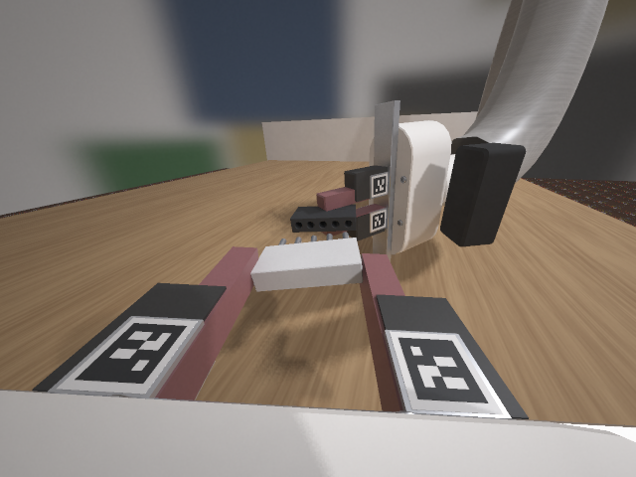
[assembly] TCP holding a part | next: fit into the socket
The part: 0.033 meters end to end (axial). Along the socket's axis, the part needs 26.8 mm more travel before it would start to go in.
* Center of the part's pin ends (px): x=314, y=238

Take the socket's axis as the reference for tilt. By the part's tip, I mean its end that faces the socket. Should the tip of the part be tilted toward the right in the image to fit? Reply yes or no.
yes
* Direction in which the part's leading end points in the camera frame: [0.03, -0.43, 0.90]

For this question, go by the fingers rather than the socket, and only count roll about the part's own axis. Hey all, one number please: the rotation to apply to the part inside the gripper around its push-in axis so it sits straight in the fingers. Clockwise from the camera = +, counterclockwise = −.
10°
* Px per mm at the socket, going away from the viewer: 1.4
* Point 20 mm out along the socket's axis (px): x=318, y=239
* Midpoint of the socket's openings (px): x=322, y=224
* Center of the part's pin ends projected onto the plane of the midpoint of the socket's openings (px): x=321, y=217
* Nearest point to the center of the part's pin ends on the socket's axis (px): x=316, y=245

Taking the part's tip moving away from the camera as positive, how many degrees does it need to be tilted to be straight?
-3°

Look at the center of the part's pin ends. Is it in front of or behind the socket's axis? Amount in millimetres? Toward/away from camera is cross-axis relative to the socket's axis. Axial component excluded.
In front, 4.2 mm
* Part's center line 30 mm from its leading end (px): x=307, y=272
